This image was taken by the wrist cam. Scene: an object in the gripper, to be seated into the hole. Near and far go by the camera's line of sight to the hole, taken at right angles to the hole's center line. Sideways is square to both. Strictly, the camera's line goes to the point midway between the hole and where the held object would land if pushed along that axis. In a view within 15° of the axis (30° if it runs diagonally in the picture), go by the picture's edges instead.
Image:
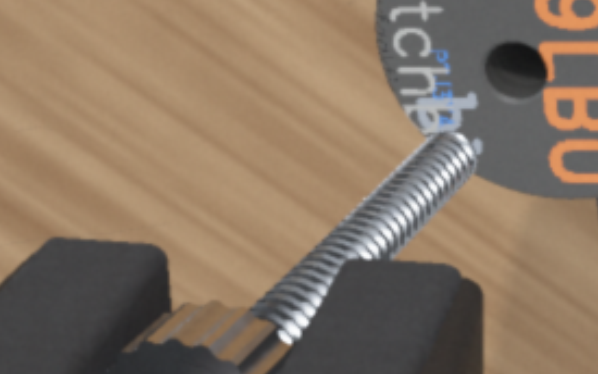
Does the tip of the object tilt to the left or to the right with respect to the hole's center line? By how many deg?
8° right
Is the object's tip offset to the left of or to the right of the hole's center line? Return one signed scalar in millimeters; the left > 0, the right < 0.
0.9
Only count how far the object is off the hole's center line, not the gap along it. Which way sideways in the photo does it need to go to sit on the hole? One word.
right
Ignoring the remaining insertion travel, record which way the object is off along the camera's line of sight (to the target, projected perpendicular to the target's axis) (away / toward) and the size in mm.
Away, 2.8 mm
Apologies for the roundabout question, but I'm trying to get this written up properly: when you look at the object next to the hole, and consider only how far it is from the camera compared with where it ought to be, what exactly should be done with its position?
Move it closer to the camera
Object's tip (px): (451, 155)
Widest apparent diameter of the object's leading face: 56 px
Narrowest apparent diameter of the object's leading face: 47 px
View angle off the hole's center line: 33°
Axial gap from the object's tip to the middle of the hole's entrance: 14.5 mm
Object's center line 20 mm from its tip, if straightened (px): (374, 274)
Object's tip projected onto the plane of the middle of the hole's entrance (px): (496, 87)
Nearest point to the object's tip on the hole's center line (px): (472, 139)
